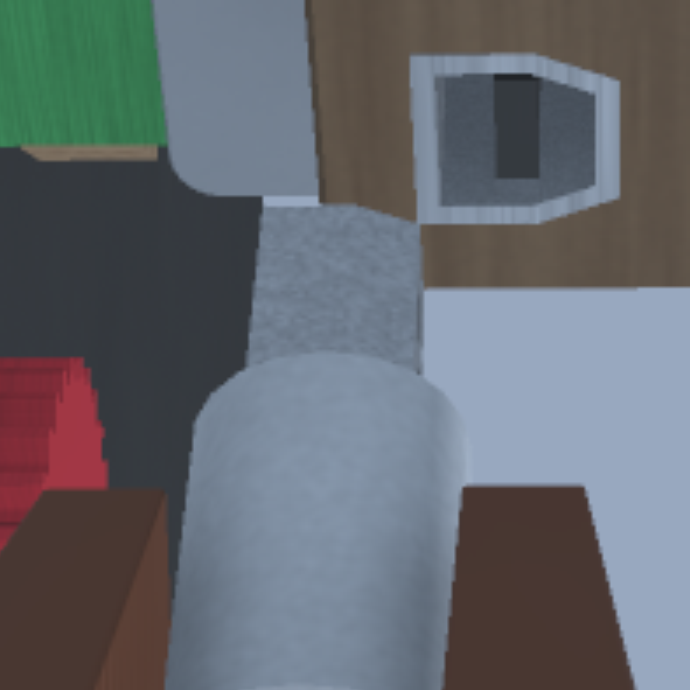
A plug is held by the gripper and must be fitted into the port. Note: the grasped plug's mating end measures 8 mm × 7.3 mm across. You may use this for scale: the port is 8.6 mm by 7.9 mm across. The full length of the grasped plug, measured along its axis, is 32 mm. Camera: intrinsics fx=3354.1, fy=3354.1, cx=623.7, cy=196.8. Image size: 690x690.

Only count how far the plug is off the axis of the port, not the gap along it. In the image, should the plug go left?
No
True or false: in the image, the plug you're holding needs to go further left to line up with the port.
False
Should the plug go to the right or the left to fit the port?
It should go to the right.
